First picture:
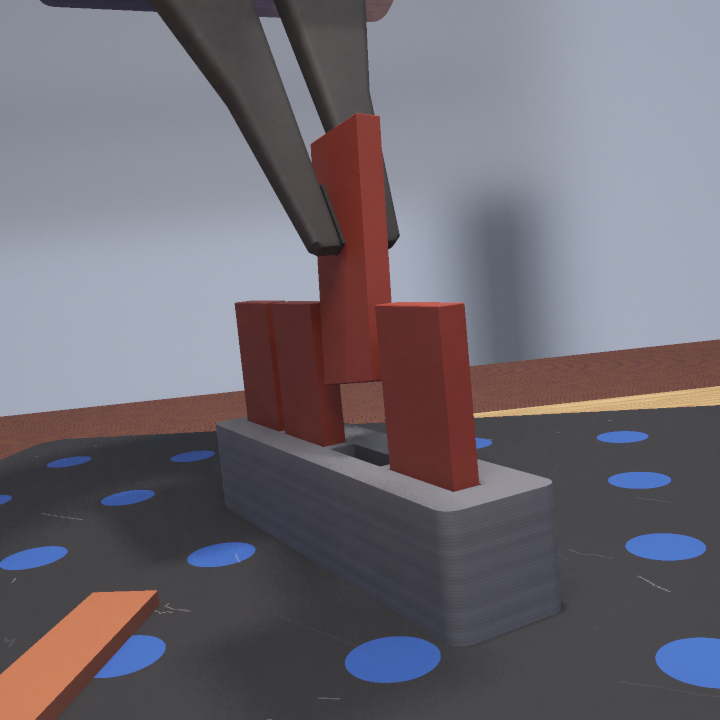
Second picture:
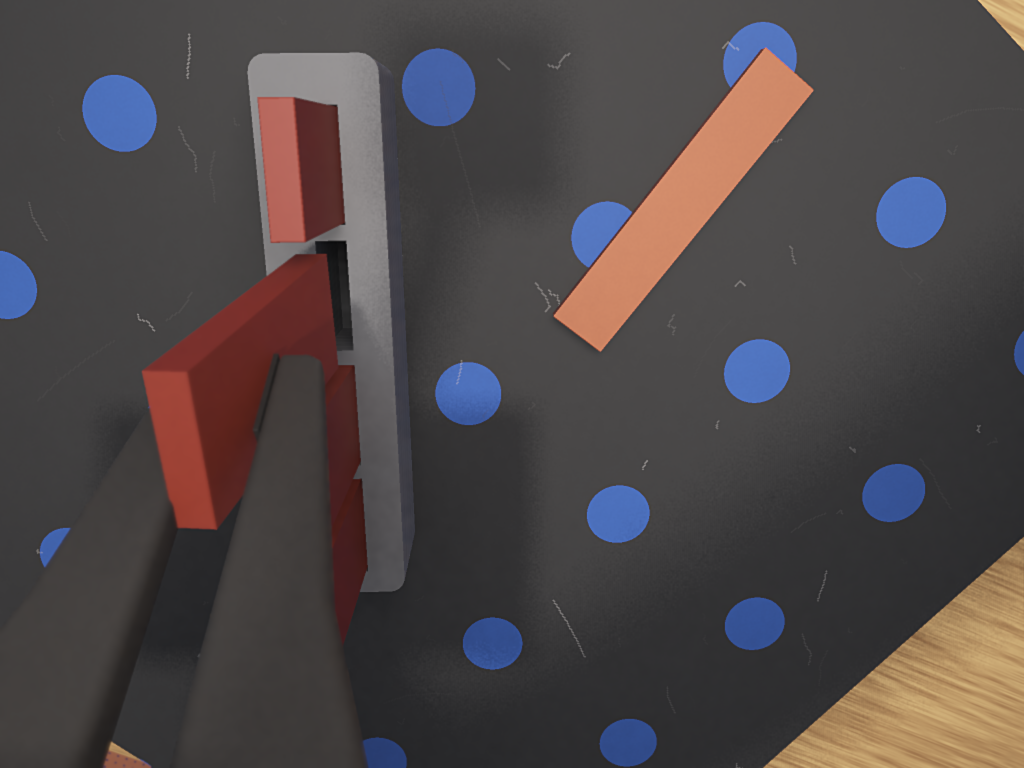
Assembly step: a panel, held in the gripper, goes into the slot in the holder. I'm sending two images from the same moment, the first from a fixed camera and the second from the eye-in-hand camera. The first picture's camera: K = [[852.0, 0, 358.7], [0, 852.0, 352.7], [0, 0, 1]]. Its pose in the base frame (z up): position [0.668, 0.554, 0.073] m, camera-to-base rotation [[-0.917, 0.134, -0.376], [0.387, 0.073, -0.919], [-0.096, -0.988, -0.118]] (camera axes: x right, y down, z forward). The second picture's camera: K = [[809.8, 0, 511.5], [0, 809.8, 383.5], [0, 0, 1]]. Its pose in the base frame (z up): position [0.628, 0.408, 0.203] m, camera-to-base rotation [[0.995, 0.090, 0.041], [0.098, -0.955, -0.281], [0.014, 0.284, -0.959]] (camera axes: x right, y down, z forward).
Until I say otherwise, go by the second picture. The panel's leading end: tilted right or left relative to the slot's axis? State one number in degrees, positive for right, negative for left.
+6

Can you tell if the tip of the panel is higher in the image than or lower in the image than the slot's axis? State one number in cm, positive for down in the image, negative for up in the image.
-0.01

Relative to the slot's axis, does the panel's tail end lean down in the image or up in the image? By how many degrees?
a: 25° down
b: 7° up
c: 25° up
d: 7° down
d

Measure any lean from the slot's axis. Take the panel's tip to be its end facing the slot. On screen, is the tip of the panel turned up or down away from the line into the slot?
up

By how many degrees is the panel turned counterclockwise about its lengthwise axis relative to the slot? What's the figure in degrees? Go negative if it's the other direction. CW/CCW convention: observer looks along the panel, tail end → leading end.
0

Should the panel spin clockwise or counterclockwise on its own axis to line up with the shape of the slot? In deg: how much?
0°
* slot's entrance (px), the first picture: [366, 454]
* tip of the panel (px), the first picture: [359, 382]
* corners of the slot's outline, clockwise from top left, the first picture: [329, 449], [353, 443], [406, 460], [380, 466]
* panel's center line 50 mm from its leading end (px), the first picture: [345, 169]
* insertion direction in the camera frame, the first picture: [0.10, 0.99, 0.12]
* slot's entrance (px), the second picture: [334, 296]
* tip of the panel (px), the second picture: [318, 311]
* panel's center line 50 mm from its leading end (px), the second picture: [210, 422]
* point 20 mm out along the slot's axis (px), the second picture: [314, 315]
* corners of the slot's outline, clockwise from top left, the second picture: [314, 240], [346, 240], [353, 350], [323, 350]
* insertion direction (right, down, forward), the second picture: [-0.01, -0.28, 0.96]
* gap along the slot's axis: 1.71 cm
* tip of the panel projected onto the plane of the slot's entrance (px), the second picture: [334, 296]
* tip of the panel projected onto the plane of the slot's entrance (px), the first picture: [366, 454]

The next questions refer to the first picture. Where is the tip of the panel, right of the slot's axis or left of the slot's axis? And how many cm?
0.00 cm

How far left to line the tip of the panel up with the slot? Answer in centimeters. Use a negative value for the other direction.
0.00

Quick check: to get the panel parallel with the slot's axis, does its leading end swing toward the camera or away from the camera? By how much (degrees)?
away, 9°

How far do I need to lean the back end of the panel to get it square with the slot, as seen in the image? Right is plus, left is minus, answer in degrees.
-2°

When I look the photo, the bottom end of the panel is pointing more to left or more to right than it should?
left
